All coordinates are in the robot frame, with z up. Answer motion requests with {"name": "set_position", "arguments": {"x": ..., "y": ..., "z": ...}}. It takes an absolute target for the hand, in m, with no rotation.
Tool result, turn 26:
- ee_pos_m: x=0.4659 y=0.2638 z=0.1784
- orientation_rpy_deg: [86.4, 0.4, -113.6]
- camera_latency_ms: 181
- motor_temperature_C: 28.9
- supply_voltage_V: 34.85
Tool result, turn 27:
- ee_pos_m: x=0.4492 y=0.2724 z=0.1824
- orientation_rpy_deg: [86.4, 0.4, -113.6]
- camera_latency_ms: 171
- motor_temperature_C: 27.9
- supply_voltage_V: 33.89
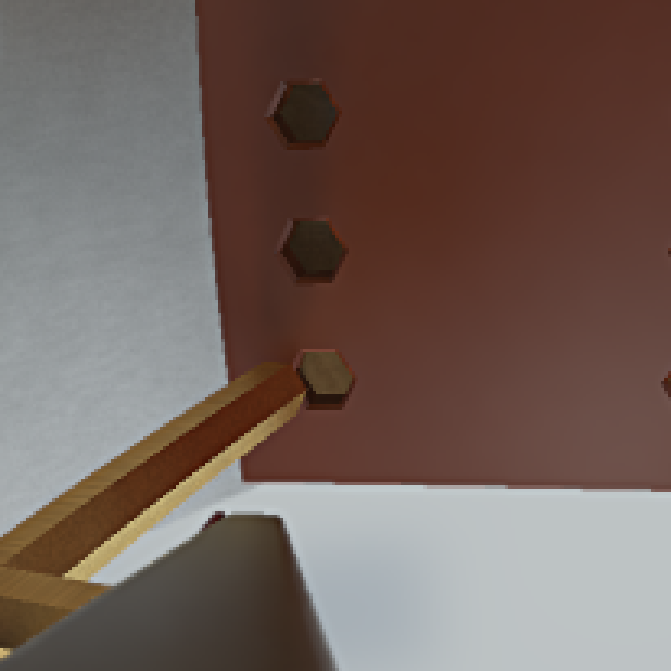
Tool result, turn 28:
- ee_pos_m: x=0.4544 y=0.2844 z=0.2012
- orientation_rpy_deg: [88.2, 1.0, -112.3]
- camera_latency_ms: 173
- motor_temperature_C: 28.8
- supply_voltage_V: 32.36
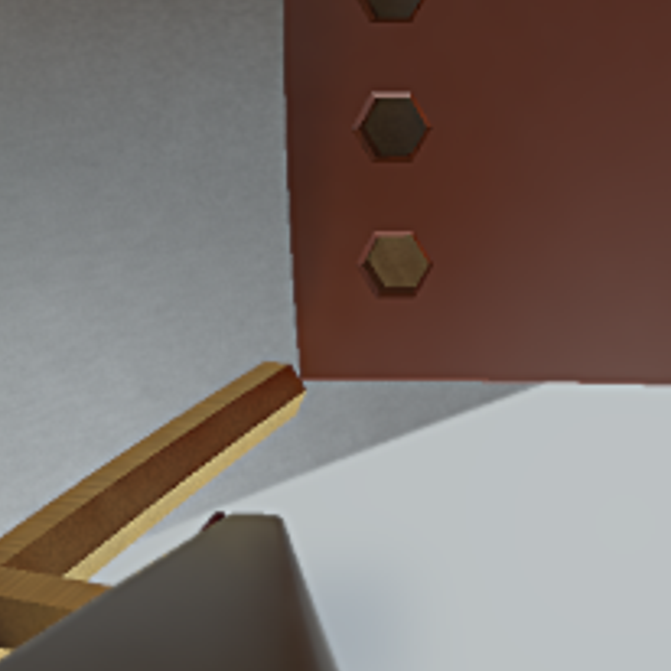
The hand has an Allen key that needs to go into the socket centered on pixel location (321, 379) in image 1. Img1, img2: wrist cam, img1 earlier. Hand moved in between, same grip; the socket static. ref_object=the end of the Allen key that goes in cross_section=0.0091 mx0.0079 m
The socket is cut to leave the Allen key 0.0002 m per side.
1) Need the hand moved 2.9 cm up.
{"name": "set_position", "arguments": {"x": 0.4544, "y": 0.2844, "z": 0.2302}}

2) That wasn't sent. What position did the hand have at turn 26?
x=0.4659 y=0.2638 z=0.1784
